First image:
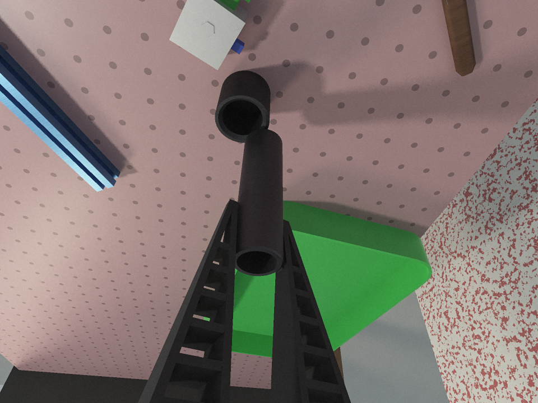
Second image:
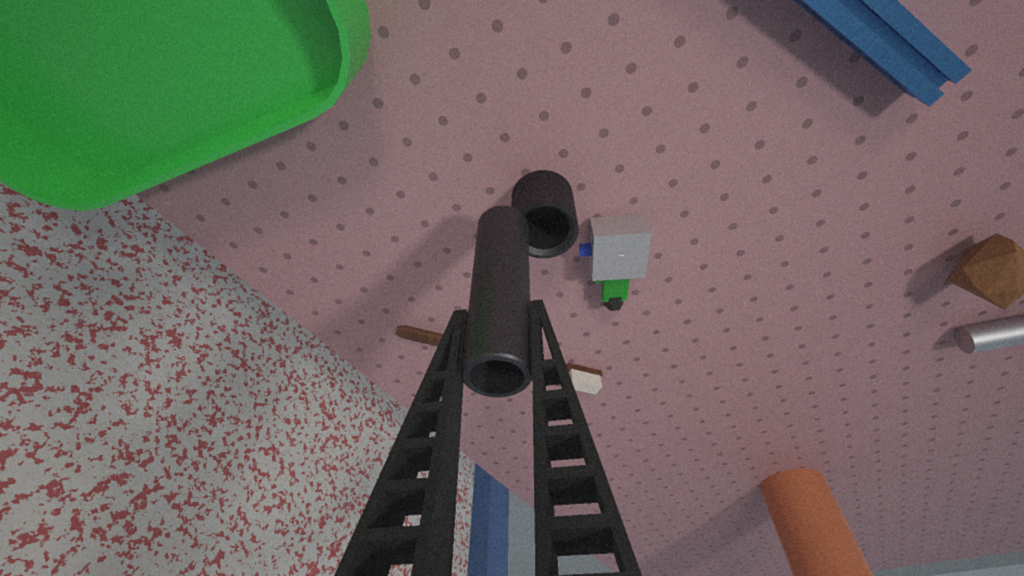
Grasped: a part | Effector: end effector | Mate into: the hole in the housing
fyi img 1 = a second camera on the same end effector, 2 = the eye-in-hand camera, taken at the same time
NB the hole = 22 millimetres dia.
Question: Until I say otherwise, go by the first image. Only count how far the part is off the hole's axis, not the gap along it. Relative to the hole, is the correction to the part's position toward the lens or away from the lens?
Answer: Toward the lens
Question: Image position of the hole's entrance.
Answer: (242, 120)
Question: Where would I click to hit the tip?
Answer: (263, 144)
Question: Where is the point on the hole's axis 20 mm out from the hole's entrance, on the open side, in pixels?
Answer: (239, 142)
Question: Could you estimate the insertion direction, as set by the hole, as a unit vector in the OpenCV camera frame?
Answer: [0.02, -0.72, 0.69]
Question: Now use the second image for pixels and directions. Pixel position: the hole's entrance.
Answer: (544, 231)
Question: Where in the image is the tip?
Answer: (502, 227)
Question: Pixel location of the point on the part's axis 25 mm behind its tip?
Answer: (501, 264)
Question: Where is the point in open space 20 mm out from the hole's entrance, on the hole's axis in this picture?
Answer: (546, 260)
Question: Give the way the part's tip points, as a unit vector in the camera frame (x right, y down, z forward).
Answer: [0.01, -0.68, 0.74]
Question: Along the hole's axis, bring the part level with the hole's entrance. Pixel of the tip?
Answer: (503, 224)
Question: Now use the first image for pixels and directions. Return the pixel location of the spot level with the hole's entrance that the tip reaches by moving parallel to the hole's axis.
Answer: (263, 142)
